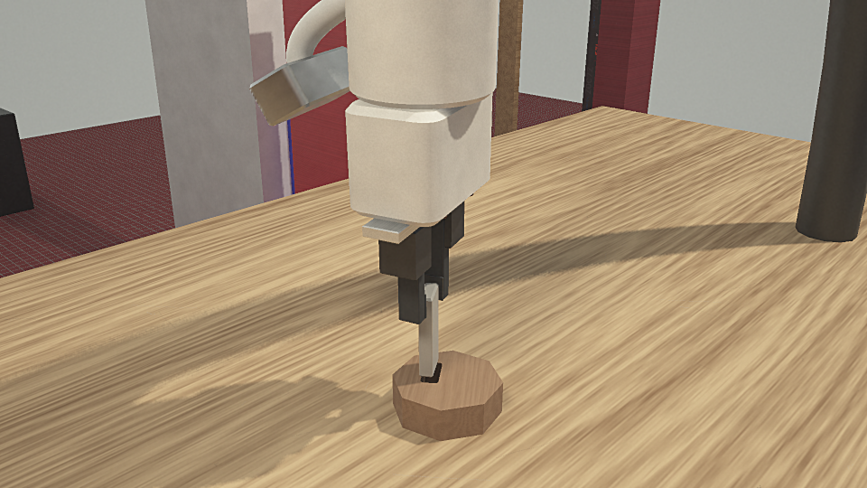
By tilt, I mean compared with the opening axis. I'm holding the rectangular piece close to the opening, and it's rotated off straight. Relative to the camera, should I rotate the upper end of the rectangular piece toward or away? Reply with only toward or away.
away

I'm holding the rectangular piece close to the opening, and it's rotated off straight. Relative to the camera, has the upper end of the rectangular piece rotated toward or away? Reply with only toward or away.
toward

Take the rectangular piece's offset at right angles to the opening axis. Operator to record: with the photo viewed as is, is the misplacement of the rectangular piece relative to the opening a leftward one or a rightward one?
Leftward

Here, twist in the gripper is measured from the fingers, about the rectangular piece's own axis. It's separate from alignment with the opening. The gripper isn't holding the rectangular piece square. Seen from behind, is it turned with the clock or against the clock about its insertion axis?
It's turned against the clock.
